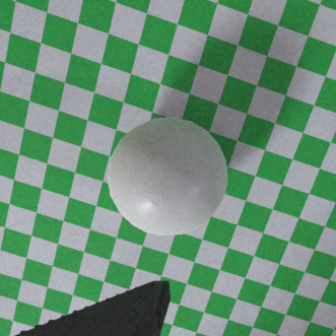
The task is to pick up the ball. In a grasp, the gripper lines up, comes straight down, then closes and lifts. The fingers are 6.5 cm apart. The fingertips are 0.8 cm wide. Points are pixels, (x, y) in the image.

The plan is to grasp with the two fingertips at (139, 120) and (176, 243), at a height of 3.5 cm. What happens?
It's held firmly, and lifts cleanly.
